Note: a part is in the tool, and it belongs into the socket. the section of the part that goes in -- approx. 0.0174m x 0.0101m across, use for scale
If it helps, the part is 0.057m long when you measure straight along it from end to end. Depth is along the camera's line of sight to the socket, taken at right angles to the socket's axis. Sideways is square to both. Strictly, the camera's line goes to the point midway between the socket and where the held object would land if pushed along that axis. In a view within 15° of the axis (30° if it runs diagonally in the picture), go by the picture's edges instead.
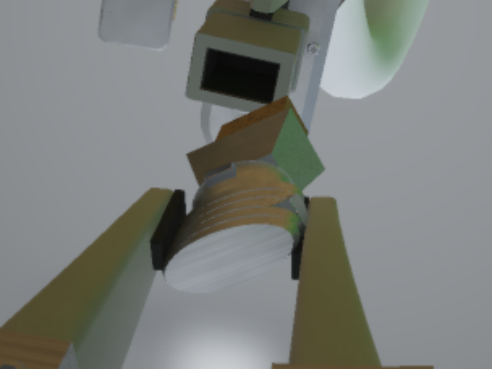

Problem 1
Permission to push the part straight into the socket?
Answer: No. Turn the part 39° clockwise, as seen from its back end. Shift the part 9.9 mm left and 5.2 mm closer to the camera. Then guide it straight in.

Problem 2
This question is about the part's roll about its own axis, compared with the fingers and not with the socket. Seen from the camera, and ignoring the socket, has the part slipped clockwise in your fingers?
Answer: No

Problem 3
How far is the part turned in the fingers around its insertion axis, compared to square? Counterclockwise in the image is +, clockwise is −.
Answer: 28°

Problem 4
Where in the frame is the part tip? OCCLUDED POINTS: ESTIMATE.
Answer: (265, 124)

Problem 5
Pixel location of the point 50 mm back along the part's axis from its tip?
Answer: (233, 237)

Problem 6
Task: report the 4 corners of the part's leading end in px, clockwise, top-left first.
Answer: (229, 121), (285, 96), (302, 127), (247, 151)

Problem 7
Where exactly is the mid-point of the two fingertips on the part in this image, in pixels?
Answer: (241, 206)

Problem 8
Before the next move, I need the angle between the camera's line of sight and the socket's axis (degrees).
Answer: 21°

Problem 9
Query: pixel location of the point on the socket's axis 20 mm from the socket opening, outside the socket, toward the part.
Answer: (226, 105)

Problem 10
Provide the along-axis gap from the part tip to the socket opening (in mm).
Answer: 10.1 mm

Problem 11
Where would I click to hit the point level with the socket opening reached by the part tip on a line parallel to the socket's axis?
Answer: (270, 109)
